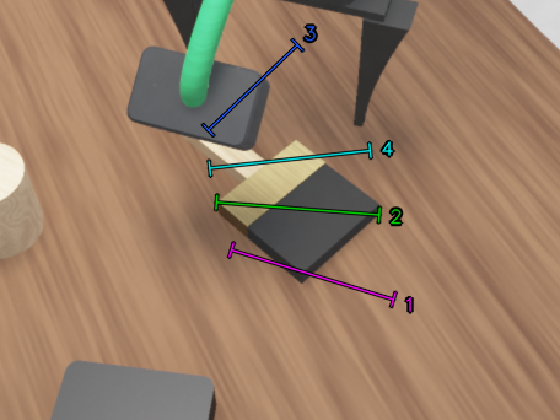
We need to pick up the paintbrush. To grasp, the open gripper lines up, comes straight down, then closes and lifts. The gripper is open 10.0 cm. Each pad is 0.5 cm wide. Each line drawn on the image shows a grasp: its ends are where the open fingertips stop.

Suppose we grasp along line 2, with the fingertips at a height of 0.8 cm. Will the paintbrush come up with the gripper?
Yes.
